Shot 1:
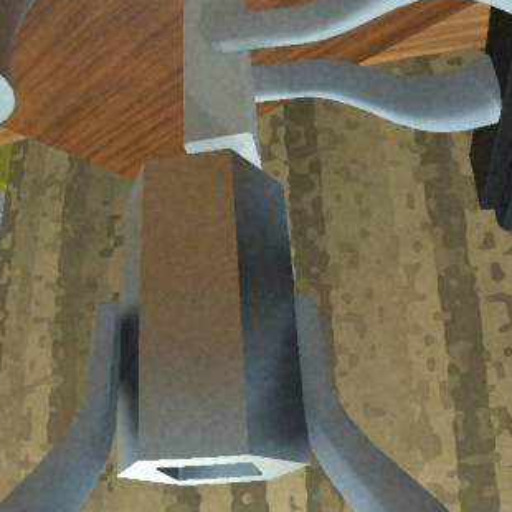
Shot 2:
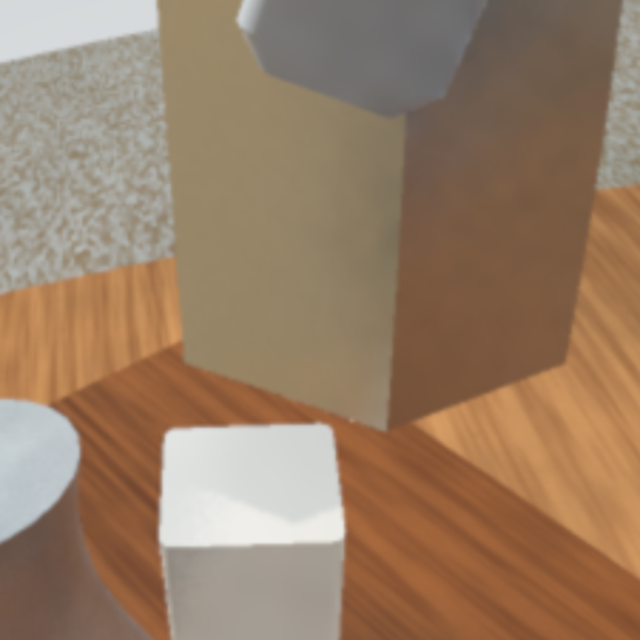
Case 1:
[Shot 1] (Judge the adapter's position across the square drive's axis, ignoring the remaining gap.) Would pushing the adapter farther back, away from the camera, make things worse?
No

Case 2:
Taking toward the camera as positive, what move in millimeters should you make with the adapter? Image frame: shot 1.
-8 mm

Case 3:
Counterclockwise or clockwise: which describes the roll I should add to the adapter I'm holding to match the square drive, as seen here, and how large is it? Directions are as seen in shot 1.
Counterclockwise, 2°.

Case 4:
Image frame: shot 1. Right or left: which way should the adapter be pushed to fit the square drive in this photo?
It should be pushed to the right.

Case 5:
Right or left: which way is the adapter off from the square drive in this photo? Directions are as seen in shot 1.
It's off to the left.

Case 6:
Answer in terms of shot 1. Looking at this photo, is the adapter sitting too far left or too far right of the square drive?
It's sitting too far left.
